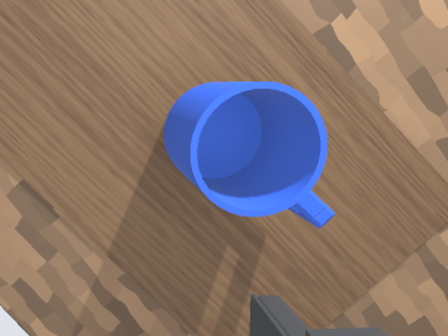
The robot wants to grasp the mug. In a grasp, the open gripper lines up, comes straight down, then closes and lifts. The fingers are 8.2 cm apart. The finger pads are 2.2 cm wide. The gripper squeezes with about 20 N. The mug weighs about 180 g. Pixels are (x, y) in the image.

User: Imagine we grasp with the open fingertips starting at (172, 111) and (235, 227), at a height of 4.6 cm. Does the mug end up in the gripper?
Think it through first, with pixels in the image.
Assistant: Way in: clear.
The fingers overlap it by 3.8 cm from their tips.
Width at the pads: 6.2 cm
Once gripped, the pads press on it about 30° from head-on.
Weight: about 180 g
Center of mass: (237, 146), 2.8 cm horizontally from the middle of where it's gripped
The pads can hold that.
Answer: Yes
